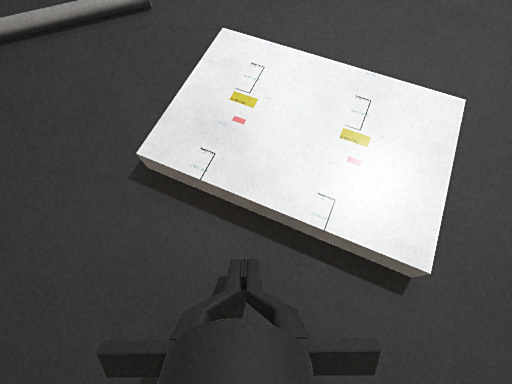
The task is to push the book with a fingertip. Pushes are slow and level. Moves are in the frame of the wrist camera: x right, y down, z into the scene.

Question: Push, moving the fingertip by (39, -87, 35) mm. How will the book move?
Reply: It slides along with almost no turn.
